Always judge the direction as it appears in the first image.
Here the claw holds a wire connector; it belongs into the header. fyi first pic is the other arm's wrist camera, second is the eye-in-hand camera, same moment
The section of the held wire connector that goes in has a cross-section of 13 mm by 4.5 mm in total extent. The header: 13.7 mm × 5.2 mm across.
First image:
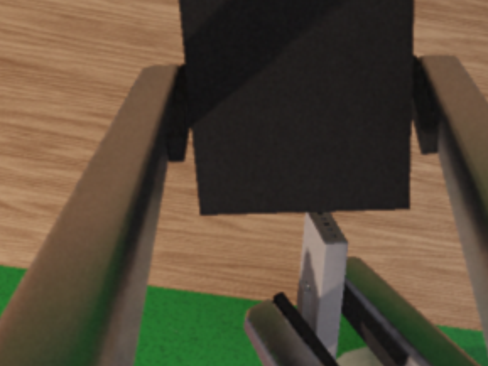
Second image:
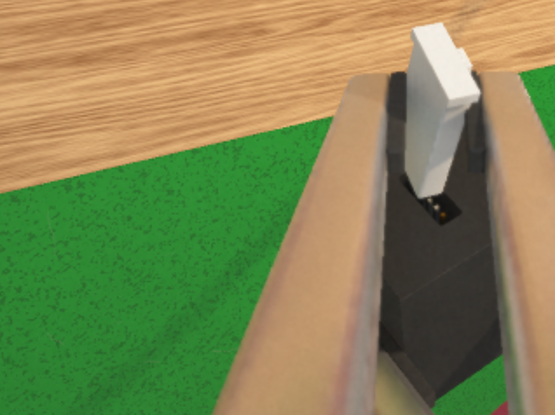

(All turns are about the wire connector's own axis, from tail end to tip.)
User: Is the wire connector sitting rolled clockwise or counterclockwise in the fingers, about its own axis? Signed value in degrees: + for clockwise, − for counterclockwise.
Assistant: +22

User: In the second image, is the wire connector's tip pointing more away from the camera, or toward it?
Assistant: away

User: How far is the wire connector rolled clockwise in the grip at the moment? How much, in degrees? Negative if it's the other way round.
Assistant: +22

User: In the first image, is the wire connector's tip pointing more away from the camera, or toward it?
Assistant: toward
